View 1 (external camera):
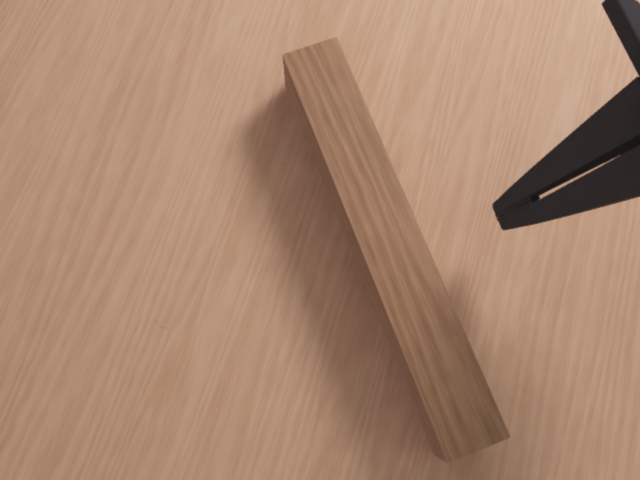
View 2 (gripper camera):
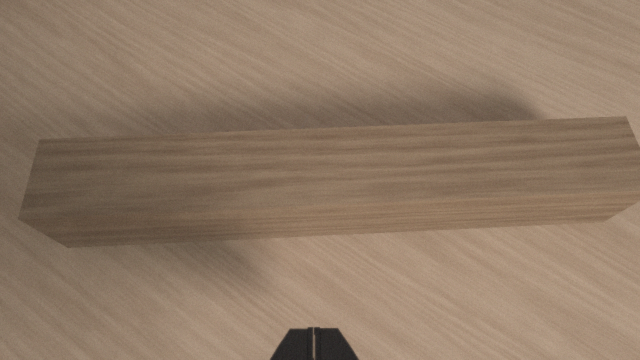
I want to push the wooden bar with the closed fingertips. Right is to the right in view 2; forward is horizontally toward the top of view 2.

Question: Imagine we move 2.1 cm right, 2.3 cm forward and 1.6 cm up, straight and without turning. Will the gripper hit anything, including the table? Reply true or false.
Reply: false
